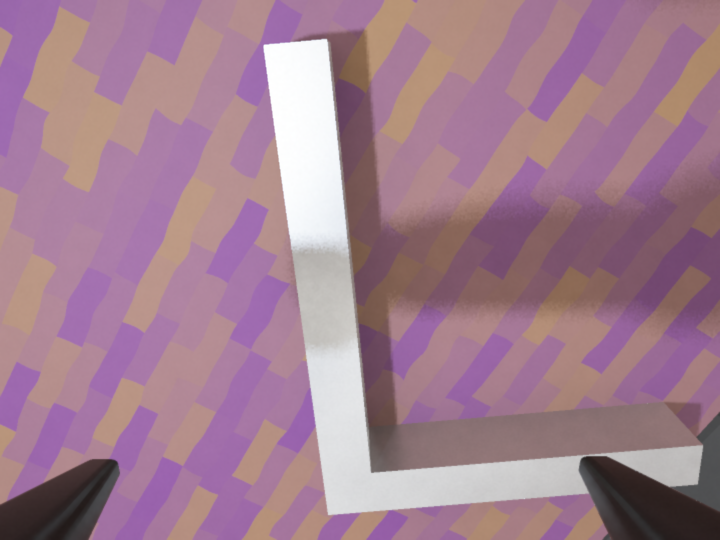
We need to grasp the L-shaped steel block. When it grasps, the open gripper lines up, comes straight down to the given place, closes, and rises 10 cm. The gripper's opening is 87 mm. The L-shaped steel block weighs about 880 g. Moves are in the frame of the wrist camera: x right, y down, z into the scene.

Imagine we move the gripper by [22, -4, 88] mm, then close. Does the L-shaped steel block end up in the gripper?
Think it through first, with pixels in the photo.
Open fingertips: [290, 367] and [543, 366]
Their height above the table: 11 mm
Way in: clear.
The fingers overlap it by 15 mm from their tips.
Width at the pads: 16 mm
Once gripped, the pads press on it about 5° from head-on.
Weight: about 880 g
Center of mass: [417, 367], 27 mm horizontally from the middle of where it's gripped
The pads can hold that.
Answer: Yes.
